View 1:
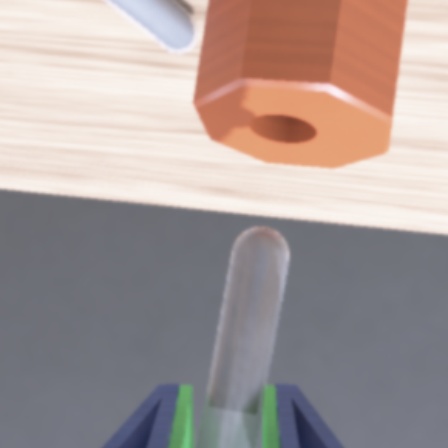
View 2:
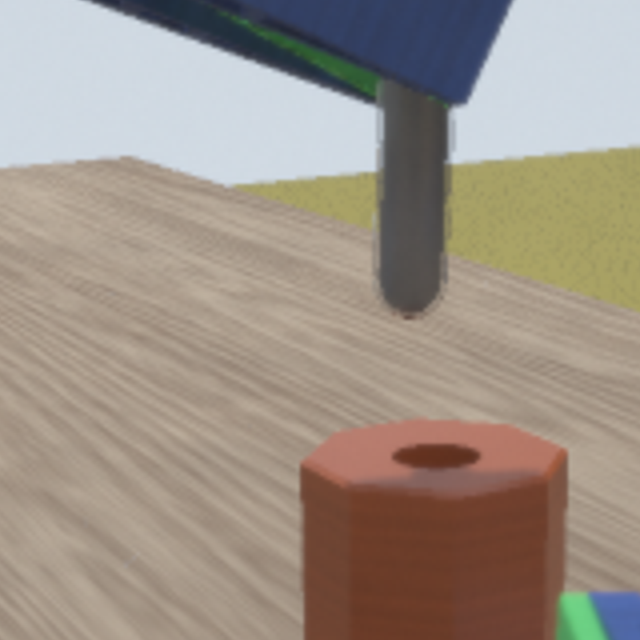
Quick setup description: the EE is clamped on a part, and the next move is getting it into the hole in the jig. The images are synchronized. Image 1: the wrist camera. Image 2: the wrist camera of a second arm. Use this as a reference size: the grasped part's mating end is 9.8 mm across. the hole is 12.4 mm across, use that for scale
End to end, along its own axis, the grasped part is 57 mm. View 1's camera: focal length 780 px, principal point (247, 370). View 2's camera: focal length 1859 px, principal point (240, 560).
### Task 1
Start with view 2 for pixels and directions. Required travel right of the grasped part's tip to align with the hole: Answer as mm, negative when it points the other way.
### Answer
3.8

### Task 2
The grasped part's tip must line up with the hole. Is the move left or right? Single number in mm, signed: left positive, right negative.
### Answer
-3.8
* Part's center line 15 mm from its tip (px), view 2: (412, 205)
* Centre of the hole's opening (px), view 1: (282, 129)
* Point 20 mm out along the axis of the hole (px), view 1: (267, 237)
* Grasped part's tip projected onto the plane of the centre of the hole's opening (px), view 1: (281, 119)
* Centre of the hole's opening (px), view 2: (436, 456)
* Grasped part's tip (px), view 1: (265, 228)
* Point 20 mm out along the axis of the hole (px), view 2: (437, 312)
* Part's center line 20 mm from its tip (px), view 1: (244, 343)
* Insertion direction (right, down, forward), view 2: [0.03, 0.94, 0.34]

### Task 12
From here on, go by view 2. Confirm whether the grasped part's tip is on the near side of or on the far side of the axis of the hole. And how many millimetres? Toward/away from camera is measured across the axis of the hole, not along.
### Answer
2.1 mm to the near side

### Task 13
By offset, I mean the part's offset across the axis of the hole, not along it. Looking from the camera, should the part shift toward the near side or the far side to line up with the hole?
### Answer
Far side
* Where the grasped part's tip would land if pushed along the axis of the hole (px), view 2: (408, 460)
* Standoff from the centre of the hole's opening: 19.7 mm

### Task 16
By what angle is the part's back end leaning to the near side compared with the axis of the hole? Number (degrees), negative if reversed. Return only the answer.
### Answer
1

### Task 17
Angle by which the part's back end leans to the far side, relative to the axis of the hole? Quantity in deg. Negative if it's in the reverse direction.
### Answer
-1

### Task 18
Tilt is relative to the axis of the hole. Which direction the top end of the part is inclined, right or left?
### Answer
It is inclined to the right.
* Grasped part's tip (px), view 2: (408, 318)
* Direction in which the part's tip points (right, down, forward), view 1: [0.18, -0.98, 0.07]
